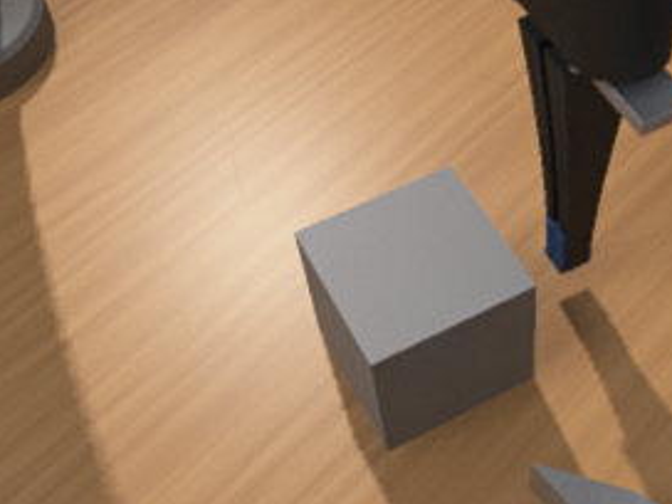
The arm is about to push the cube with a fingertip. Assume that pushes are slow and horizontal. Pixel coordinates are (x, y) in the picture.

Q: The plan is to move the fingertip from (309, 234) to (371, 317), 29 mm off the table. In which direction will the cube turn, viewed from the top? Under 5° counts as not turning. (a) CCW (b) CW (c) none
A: a
